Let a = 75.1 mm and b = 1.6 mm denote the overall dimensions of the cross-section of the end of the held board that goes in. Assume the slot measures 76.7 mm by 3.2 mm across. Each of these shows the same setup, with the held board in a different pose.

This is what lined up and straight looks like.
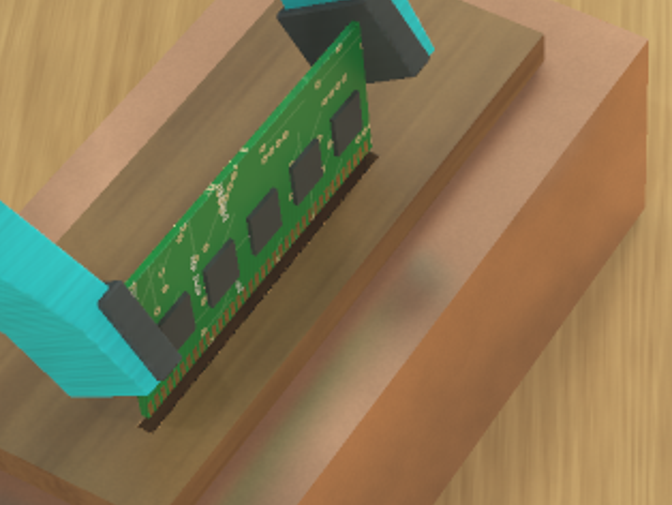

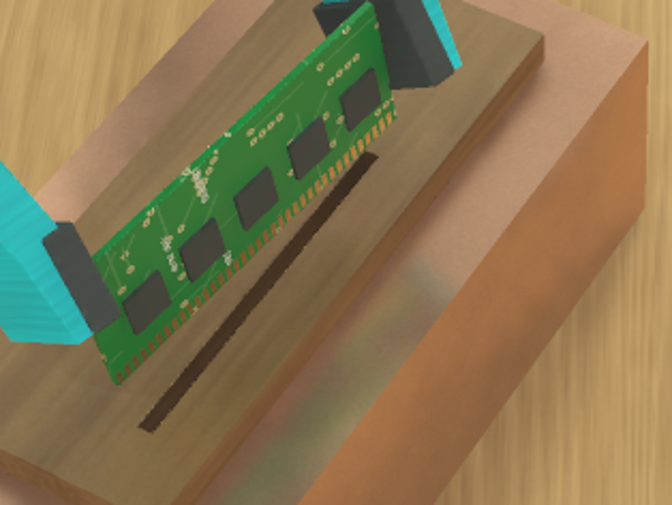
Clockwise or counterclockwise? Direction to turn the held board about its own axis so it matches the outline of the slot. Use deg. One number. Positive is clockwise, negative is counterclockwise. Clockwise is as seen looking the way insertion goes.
-11
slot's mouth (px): [263, 284]

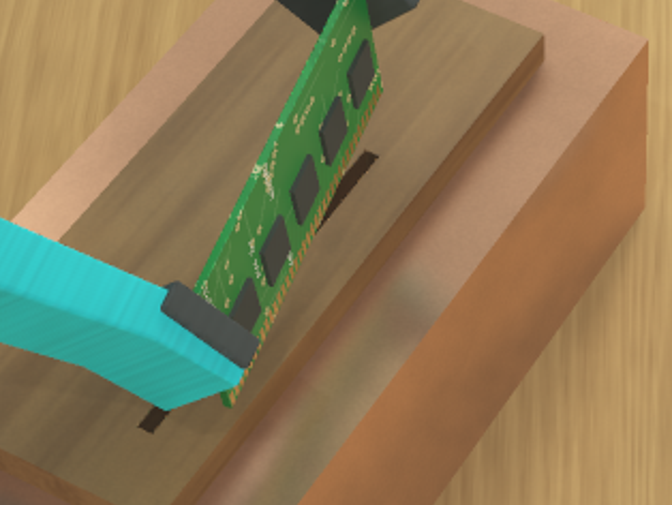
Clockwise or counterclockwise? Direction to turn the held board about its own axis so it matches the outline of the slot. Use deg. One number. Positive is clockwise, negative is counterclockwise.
11
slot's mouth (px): [263, 284]

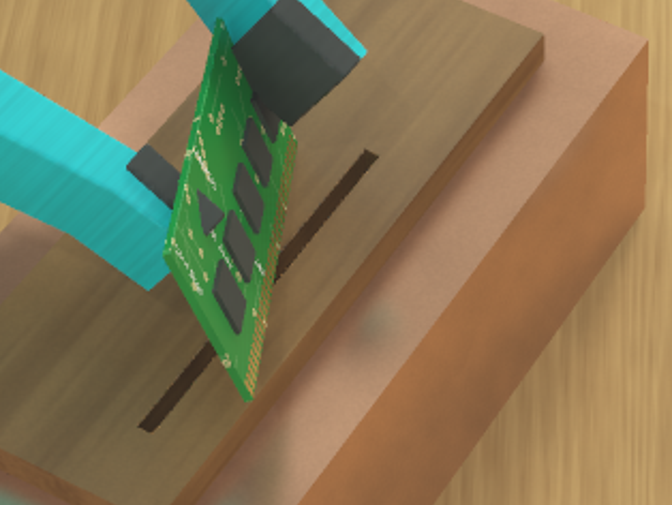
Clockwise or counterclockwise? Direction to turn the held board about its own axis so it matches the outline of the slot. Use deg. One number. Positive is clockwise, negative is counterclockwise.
30
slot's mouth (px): [263, 284]

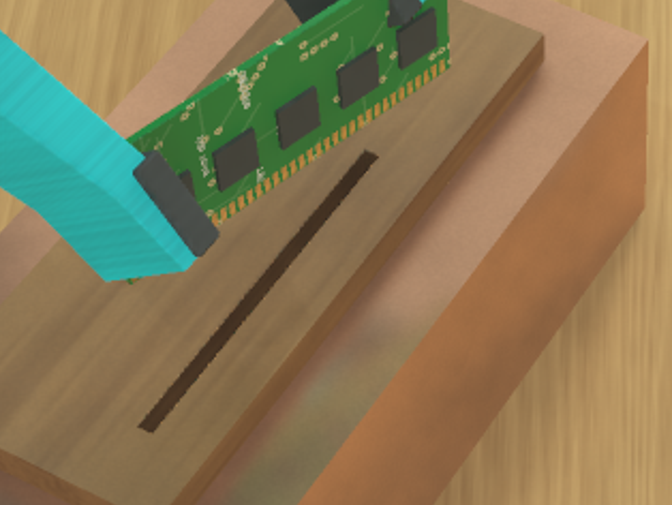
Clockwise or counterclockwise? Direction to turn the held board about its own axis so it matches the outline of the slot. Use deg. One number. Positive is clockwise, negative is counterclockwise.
-18
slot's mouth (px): [263, 284]

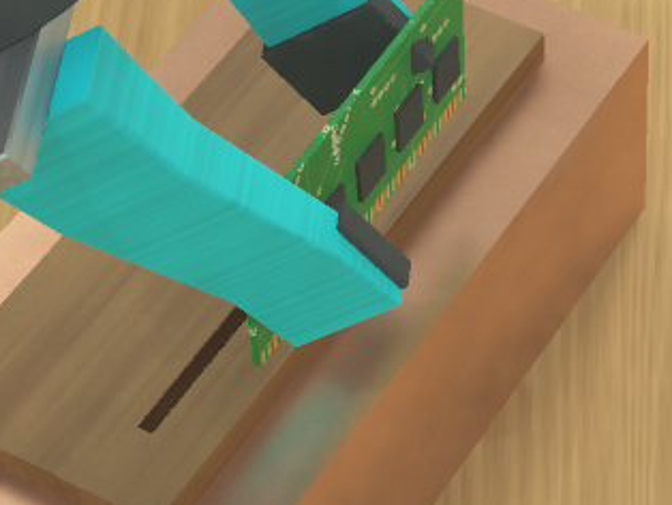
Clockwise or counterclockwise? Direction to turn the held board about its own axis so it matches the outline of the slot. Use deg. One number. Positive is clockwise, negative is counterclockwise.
2
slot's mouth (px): [263, 284]

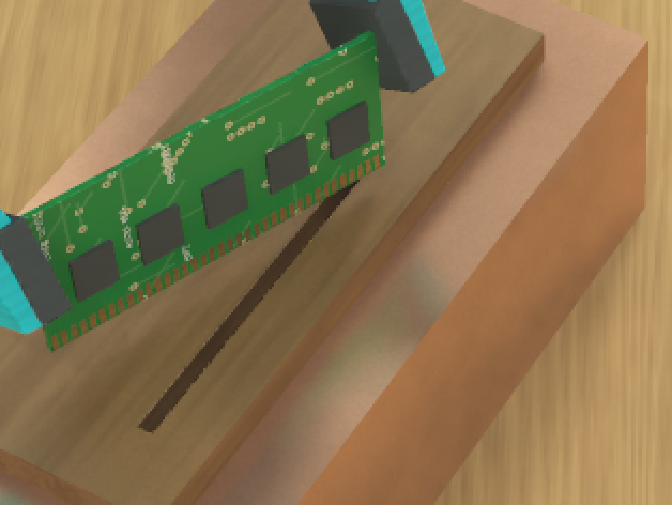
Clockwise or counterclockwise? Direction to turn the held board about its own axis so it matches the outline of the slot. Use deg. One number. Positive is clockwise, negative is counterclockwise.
-22
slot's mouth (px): [263, 284]

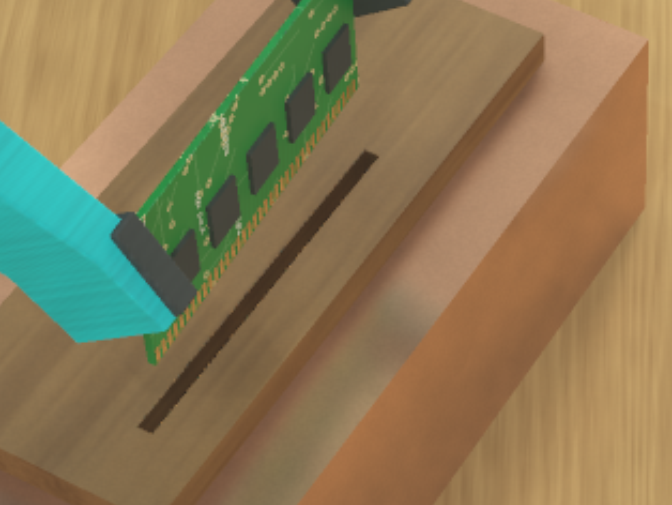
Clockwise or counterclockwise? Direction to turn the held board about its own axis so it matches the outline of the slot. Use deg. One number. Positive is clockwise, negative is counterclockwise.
5
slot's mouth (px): [263, 284]
